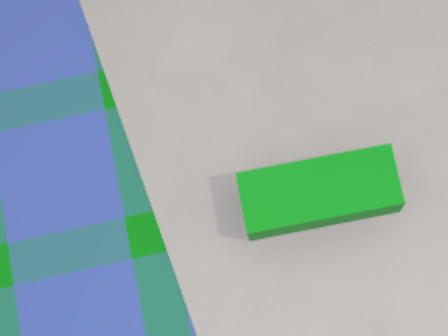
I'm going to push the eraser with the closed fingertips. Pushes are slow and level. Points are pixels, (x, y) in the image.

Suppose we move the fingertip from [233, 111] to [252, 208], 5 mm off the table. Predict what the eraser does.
It slides, and turns counterclockwise by about 25° (seen from above).

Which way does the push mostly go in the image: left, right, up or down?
down
